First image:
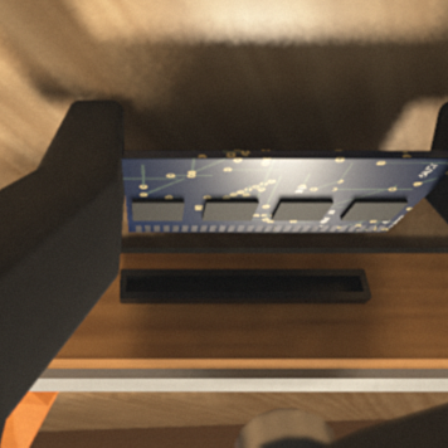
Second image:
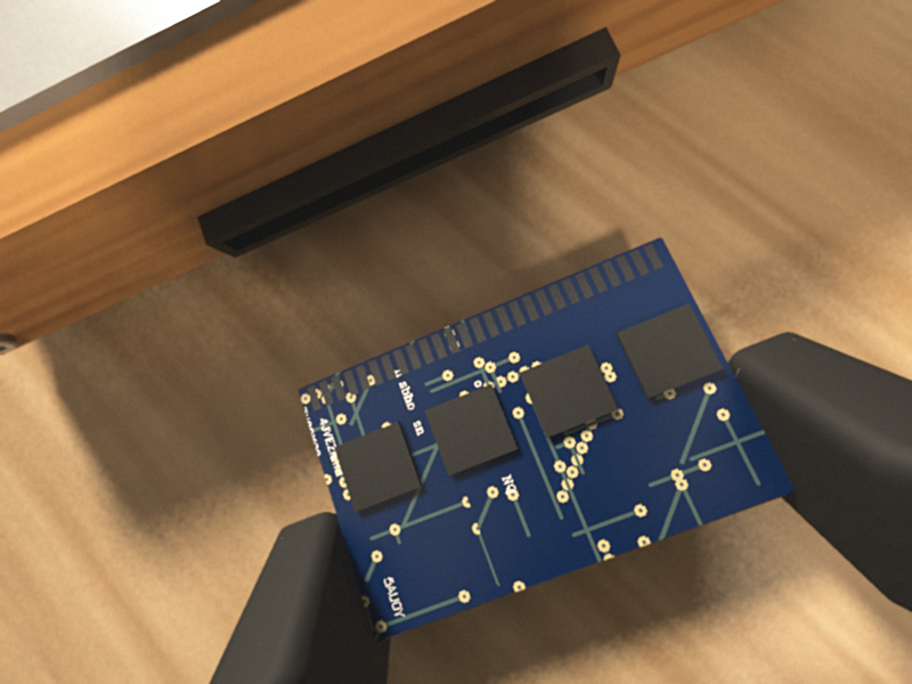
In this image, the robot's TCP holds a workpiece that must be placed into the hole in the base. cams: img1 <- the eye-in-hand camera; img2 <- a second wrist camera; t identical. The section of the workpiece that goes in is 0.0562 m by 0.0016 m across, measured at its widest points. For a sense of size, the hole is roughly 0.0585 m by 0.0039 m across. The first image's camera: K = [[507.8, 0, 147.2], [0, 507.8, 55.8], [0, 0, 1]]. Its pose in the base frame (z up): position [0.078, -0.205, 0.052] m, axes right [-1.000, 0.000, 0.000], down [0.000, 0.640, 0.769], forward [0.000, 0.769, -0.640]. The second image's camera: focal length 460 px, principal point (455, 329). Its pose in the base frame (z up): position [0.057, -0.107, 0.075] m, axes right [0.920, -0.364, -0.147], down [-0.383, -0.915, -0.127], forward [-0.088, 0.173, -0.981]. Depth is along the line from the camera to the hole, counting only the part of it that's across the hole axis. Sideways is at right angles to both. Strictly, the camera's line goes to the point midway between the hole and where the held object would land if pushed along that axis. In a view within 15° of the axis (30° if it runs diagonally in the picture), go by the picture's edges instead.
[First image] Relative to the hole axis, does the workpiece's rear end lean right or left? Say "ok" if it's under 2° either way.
ok

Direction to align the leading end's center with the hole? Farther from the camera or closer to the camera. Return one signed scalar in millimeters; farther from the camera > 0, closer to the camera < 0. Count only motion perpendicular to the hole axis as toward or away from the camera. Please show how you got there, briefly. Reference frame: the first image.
The first image: leading end at (256, 228), hole at (244, 283)
The second image: leading end at (473, 316), hole at (410, 165)
Let g be the gap along the axis, d the offset away from the first image's camera, and s the offset to the right in the first image
s ≈ -2.6 mm
In the first image it looks 11.2 mm out along the axis: 0.32 g + 0.95 d + 0.03 s = 11.2
In the second image it looks 22.3 mm out along the axis: 0.86 g + 0.44 d - 0.24 s = 22.3
Solving: g = 23.1 mm, d = 4.1 mm
Final answer: -4.1

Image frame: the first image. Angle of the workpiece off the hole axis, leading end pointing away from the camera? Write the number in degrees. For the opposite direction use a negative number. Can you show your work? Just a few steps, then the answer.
If it were straight, the workpiece would be seen about 24° from end-on
It's seen about 22° from end-on
Its rear end leans 24 - 22 = 2° closer to the camera, so its leading end points farther from the camera
Final answer: +2
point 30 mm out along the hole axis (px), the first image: (265, 239)
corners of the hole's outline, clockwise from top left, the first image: (126, 275), (359, 275), (364, 291), (125, 291)
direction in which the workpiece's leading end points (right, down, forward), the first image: [0.00, 0.61, 0.79]
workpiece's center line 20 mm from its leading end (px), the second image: (528, 450)
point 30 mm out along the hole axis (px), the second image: (489, 360)
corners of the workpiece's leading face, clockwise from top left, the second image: (302, 387), (655, 238), (652, 242), (307, 387)
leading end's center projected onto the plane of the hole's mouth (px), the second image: (418, 180)
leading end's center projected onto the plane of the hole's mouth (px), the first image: (241, 262)
